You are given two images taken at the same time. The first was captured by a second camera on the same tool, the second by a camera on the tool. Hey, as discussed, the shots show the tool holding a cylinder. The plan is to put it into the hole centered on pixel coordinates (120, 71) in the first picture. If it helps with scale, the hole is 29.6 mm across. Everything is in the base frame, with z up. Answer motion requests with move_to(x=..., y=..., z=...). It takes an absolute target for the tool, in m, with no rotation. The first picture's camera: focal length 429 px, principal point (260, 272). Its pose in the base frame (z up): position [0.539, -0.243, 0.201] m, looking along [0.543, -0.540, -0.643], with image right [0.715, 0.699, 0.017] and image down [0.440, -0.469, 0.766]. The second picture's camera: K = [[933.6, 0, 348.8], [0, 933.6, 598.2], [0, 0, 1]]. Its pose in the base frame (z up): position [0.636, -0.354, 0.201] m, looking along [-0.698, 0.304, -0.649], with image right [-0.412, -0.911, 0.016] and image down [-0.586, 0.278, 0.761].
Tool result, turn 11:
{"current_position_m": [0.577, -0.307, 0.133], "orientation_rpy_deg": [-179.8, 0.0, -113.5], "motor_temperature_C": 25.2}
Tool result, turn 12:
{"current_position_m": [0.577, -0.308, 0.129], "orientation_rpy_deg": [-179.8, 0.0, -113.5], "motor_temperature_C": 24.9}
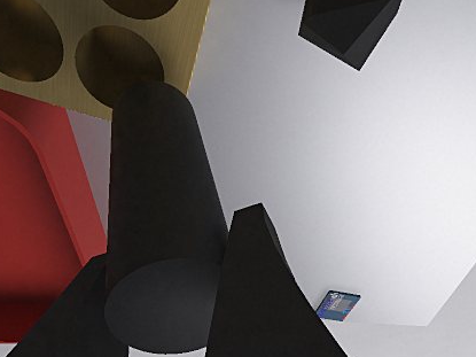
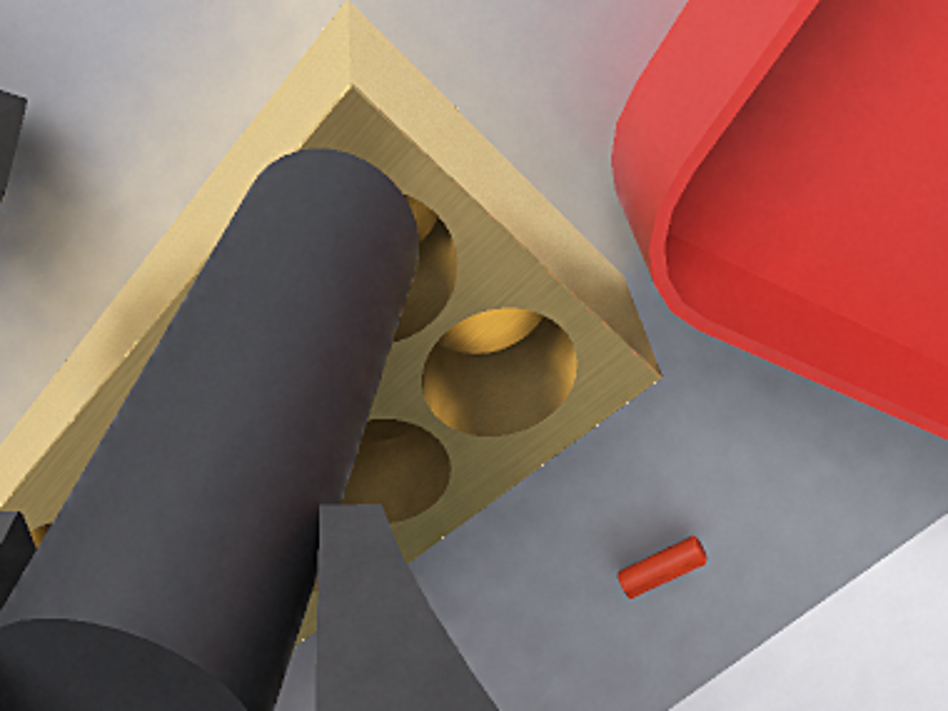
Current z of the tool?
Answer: 0.129 m

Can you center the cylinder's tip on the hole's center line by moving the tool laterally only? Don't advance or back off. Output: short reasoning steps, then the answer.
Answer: Now at [0.577, -0.308, 0.129]
Move by [-0.016, -0.001, 0.000]
x: 0.577 - 0.016 = 0.561
y: -0.308 - 0.001 = -0.309
z: 0.129 + 0.000 = 0.129
Answer: move_to(x=0.561, y=-0.309, z=0.129)

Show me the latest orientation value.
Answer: [-179.8, 0.0, -113.5]
